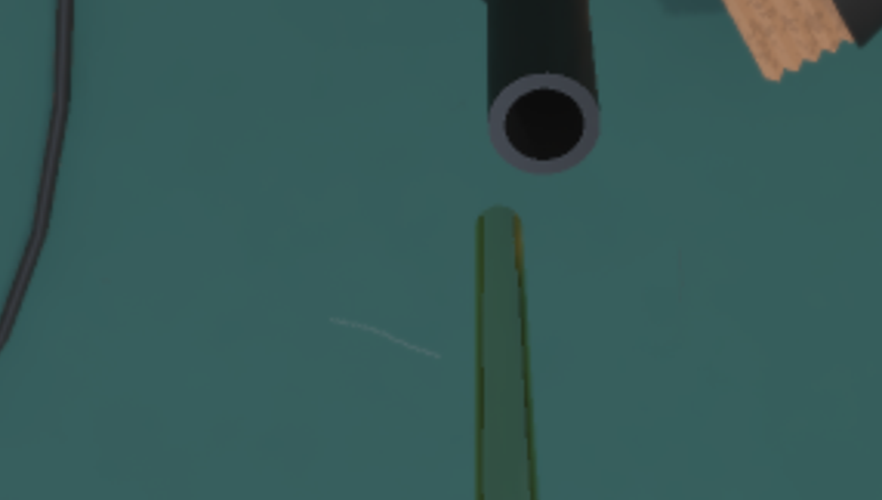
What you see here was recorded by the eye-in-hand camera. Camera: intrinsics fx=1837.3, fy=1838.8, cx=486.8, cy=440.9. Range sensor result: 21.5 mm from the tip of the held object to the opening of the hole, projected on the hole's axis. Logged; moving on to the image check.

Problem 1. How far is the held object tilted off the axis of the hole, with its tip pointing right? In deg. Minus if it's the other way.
-1
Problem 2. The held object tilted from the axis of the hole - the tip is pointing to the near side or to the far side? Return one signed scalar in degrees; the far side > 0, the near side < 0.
9
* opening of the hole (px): (544, 124)
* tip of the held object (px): (498, 228)
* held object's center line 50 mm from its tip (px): (506, 478)
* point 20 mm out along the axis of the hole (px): (549, 219)
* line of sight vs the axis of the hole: 28°
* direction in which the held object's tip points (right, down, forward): [-0.01, -0.48, 0.88]
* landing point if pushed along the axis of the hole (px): (497, 126)
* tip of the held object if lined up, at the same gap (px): (549, 226)
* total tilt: 9°
